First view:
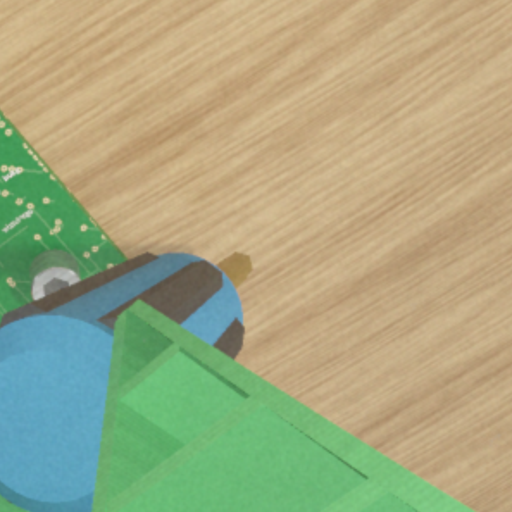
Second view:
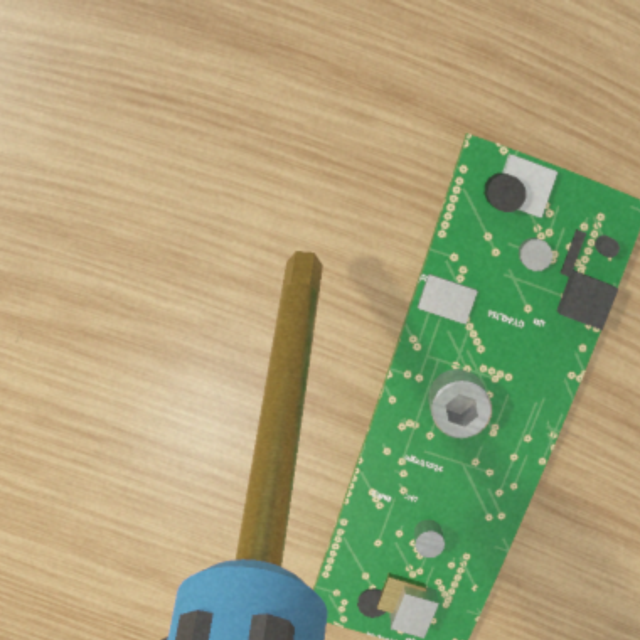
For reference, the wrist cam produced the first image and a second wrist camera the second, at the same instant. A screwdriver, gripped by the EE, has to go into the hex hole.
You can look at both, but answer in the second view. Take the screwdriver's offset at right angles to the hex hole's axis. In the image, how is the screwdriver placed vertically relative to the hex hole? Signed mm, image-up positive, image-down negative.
+29.7 mm

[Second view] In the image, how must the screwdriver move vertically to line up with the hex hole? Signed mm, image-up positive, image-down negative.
-29.7 mm

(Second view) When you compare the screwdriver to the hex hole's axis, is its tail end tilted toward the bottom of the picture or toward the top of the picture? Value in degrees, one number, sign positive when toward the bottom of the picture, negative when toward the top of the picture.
31

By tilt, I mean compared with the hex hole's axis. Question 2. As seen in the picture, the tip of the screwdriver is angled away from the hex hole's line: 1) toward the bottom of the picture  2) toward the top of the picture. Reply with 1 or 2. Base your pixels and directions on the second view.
2

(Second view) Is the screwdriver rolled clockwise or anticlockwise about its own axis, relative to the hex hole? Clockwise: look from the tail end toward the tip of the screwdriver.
Anticlockwise

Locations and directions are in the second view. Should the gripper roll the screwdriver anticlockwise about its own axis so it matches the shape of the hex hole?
No

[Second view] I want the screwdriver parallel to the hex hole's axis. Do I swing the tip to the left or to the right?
Left

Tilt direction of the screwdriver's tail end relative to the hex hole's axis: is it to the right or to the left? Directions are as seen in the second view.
Left
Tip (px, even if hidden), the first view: (239, 265)
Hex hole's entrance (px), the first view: (56, 290)
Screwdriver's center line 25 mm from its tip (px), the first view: (223, 278)
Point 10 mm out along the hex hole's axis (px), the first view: (59, 312)
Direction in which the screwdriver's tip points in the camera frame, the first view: [0.29, -0.05, 0.96]
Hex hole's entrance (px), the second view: (462, 410)
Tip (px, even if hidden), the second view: (304, 262)
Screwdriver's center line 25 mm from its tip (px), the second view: (290, 353)
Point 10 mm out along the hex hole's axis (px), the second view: (467, 426)
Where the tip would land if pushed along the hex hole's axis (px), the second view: (305, 258)
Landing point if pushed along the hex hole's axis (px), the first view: (235, 256)
